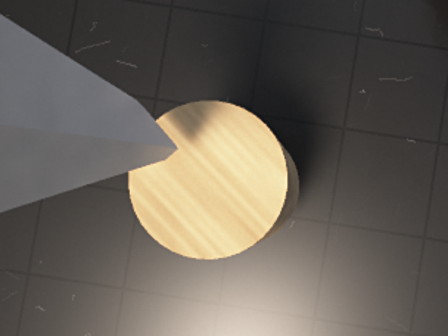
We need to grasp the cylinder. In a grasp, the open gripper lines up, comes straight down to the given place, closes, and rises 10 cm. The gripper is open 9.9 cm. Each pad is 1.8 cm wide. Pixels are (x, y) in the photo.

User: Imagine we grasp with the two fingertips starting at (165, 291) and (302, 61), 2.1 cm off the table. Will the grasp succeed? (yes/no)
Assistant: yes
